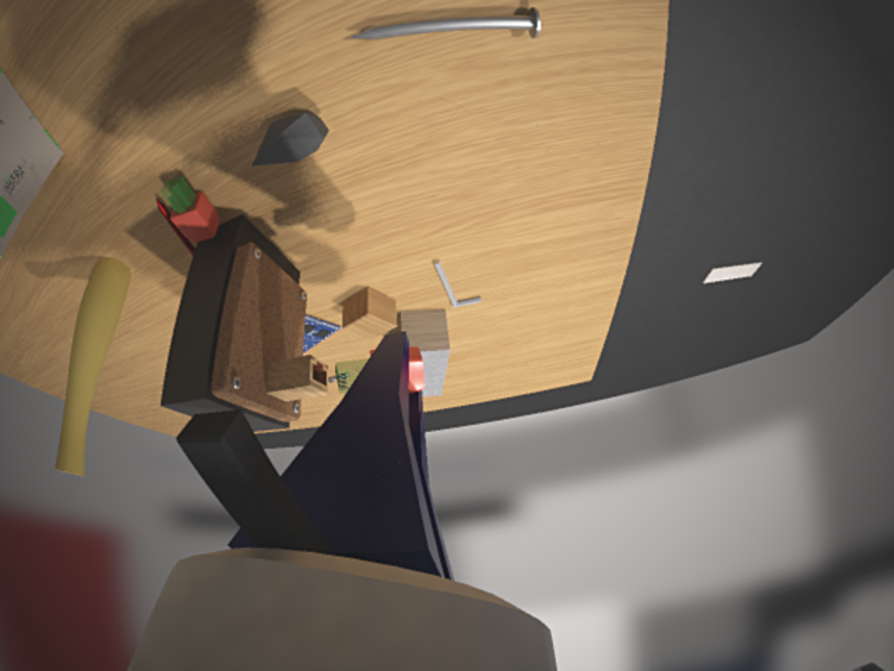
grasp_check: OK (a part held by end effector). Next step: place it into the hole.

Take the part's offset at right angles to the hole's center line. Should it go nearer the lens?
No
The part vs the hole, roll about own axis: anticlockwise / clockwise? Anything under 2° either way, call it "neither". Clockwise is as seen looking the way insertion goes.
Clockwise
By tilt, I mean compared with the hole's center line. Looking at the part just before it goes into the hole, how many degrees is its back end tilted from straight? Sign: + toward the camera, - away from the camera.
-21°
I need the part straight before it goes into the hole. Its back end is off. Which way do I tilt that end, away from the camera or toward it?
Toward the camera.
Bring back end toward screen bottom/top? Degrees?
Toward screen top, 3°
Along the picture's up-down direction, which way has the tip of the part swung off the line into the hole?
Upward
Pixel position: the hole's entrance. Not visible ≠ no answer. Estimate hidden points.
(319, 374)
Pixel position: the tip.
(337, 378)
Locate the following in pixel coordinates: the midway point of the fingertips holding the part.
(404, 362)
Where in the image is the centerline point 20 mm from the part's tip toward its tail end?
(384, 372)
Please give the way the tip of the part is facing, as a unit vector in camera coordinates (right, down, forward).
[-0.97, 0.12, -0.19]
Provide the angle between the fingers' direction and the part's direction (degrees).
103
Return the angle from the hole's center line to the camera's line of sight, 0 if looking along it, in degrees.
59
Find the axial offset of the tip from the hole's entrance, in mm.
9.7
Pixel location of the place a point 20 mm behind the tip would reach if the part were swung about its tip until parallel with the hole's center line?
(380, 370)
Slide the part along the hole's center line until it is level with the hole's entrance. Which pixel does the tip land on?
(318, 381)
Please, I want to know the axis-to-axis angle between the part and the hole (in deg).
22
